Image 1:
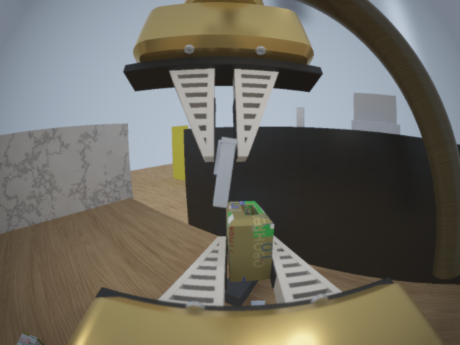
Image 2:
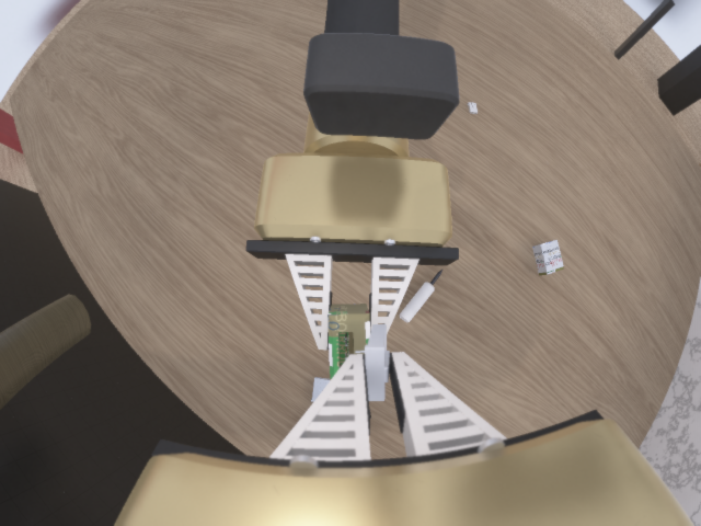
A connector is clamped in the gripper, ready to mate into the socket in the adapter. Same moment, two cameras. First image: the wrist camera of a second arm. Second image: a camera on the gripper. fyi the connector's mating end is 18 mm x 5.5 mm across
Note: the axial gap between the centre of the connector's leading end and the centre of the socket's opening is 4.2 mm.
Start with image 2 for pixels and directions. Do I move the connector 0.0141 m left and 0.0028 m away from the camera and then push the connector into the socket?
No. Tilt the connector's rear end 9° right and 3° towards the camera, pivoting on its leading end. Then make that move, and push it straight in.
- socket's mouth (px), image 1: x=249, y=209
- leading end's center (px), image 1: x=219, y=203
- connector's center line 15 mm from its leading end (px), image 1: x=224, y=169
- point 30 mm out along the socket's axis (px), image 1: x=249, y=143
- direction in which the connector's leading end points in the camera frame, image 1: [-0.14, 0.99, -0.01]
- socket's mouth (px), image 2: x=346, y=353
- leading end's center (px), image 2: x=379, y=345
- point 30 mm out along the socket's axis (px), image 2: x=345, y=382
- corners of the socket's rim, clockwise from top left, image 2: x=338, y=331, x=353, y=331, x=354, y=373, x=339, y=373
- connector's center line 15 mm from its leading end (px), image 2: x=377, y=360
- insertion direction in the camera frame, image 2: [-0.01, -0.02, 1.00]
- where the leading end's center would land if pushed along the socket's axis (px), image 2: x=378, y=342
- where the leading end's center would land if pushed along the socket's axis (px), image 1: x=219, y=212
